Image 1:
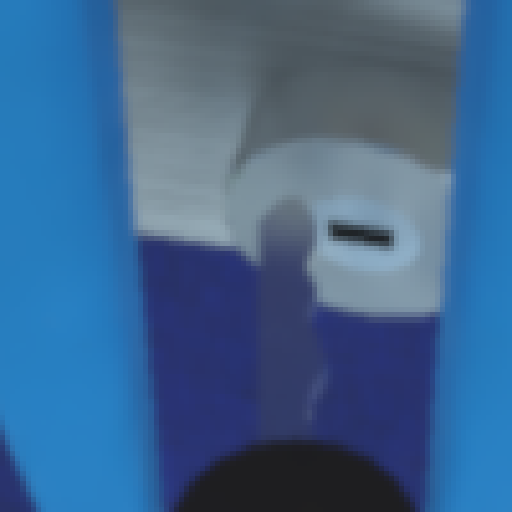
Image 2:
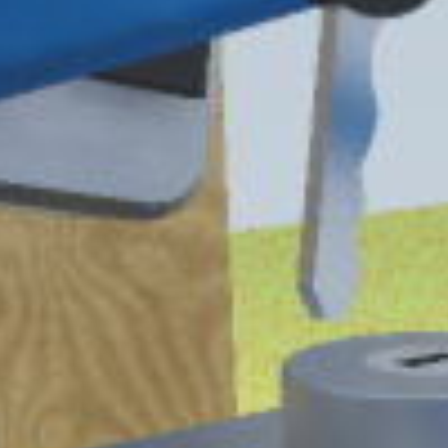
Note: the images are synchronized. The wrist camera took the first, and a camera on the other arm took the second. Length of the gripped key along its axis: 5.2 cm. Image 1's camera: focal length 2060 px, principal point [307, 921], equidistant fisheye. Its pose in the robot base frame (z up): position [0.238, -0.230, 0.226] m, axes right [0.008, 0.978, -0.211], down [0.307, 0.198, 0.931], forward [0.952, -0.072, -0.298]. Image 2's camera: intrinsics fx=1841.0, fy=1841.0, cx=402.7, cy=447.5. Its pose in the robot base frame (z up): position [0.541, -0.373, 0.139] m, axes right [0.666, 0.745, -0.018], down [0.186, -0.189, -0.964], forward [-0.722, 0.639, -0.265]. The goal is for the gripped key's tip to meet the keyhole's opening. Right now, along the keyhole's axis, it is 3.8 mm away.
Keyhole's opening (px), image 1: [360, 234]
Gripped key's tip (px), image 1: [291, 207]
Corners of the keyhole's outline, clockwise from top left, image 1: [327, 219], [394, 230], [393, 249], [327, 238]
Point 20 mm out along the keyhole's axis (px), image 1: [320, 392]
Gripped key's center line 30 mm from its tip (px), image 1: [293, 450]
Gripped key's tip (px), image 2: [327, 320]
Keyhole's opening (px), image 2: [427, 360]
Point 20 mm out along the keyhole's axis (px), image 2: [424, 157]
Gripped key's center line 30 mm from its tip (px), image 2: [355, 17]
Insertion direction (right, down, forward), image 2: [0.02, 0.96, 0.26]
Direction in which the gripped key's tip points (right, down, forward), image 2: [-0.10, 0.99, 0.06]
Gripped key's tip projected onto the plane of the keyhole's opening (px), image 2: [328, 358]
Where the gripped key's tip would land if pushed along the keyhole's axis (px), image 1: [299, 178]

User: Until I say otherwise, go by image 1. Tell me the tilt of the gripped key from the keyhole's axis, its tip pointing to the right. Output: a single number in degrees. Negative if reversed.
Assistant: -12

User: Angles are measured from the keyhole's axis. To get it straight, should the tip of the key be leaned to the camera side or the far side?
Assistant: Lean it 6° to the camera side.

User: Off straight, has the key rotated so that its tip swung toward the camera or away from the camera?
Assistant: Away from the camera

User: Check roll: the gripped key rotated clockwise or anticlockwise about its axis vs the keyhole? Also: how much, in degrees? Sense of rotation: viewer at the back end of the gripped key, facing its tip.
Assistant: Hard to tell from this view: probably between 6° clockwise and 22° anticlockwise. I'd look again from closer, or from another side.

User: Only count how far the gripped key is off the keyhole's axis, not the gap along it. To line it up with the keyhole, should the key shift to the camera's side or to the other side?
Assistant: the other side

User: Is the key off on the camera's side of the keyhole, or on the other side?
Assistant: the camera's side

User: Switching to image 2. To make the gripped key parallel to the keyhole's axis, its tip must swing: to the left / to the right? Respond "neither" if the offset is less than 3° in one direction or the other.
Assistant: Right

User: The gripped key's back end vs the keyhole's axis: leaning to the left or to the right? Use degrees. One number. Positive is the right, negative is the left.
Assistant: 7
